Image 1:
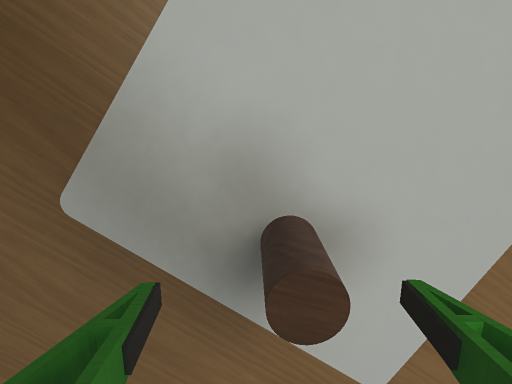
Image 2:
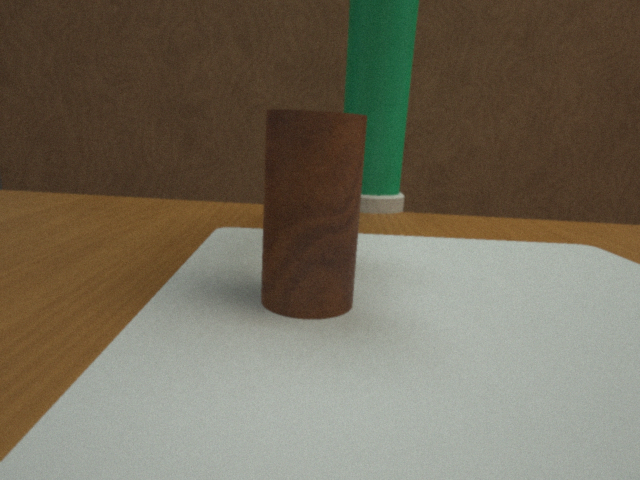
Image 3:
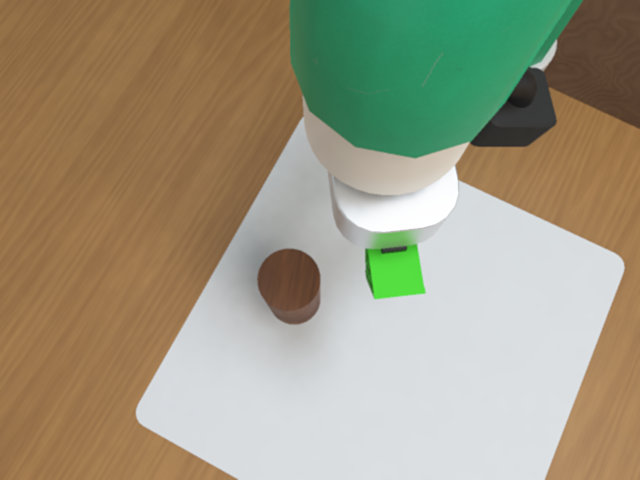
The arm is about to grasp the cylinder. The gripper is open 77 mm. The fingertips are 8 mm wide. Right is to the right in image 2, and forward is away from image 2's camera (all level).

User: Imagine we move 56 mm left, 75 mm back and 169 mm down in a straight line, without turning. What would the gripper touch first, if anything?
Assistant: Nothing
